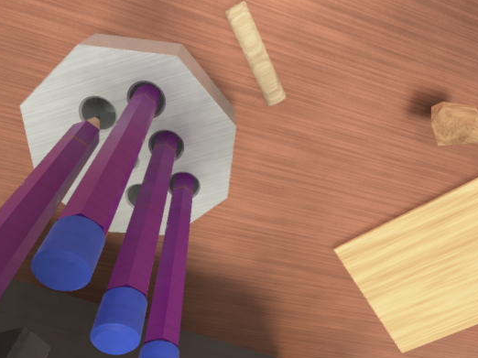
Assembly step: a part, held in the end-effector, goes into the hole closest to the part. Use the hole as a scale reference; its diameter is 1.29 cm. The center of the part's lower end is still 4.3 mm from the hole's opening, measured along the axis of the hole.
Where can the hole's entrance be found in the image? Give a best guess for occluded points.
(98, 114)

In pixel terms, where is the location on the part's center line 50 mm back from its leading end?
(48, 184)

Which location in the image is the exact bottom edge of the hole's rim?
(102, 130)

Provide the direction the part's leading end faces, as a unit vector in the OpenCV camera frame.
[-0.06, -0.57, 0.82]

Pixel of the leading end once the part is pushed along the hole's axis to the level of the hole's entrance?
(101, 113)

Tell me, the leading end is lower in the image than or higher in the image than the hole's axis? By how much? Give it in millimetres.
Higher, 0.4 mm

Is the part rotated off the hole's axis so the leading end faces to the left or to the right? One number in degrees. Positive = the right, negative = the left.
0
